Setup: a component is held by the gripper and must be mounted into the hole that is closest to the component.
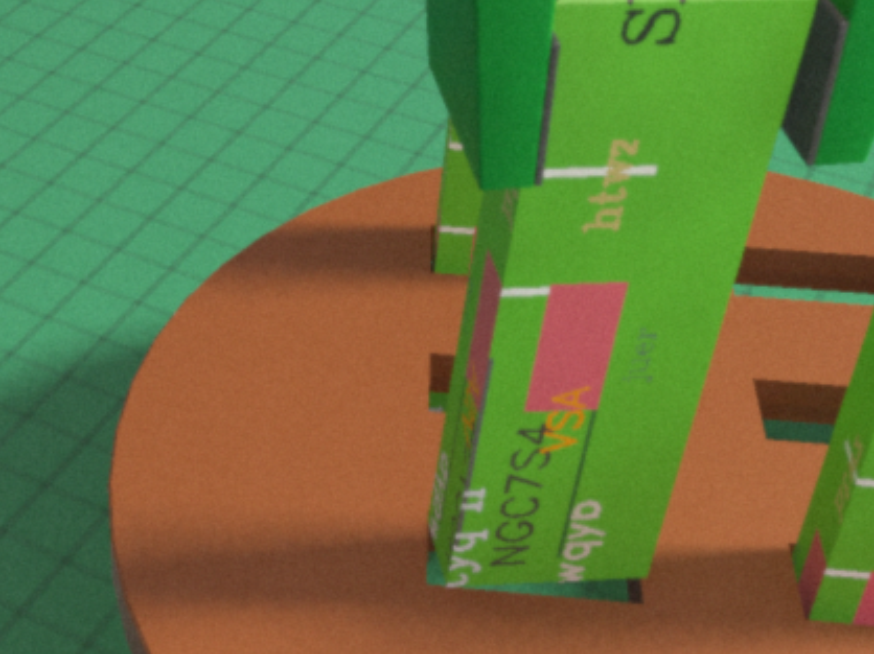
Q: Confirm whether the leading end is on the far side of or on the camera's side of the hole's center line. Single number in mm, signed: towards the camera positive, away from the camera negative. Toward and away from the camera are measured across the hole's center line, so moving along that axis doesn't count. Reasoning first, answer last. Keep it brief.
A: Leading end at (534, 551), hole at (532, 556)
Gap along the axis ≈ 2.0 mm
Pushed straight in, it lands at (532, 563)
Its miss has a component of 7.0 px towards the camera
Scale that way ≈ 6.08 px/mm
Offset = 7.0 / 6.08 = 1.2 mm
Answer: 1.2
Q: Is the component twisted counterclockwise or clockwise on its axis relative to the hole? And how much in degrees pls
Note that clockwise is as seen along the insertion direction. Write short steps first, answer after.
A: Across its leading end, its midline runs from (441, 556) to (626, 547)
Matched to the hole, that would run from (439, 541) to (630, 562)
So it's rolled about 12° counterclockwise
Answer: counterclockwise, 12 degrees
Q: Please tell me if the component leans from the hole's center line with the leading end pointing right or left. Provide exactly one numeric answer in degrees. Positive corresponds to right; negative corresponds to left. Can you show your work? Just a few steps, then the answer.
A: Leading end at (534, 551)
50 mm back along its center line: (613, 209)
If it were straight, that would be at (599, 209)
The difference has a component of 13.5 px right
At about 10.3 px/mm, that's 13.5 / 10.3 = 1.3 mm
Its upper end leans asin(1.3 / 50) = 1° that way, so its leading end points left
Answer: -1
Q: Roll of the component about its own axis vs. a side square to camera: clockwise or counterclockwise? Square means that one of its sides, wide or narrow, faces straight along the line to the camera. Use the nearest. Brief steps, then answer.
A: Across its leading end, its midline runs from (441, 556) to (626, 547)
Square to the camera, that would run from (441, 528) to (630, 576)
So it's rolled about 24° counterclockwise
Answer: counterclockwise
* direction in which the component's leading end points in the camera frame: [-0.02, 0.78, 0.62]
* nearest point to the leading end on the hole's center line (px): (534, 544)
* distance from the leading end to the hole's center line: 1.2 mm
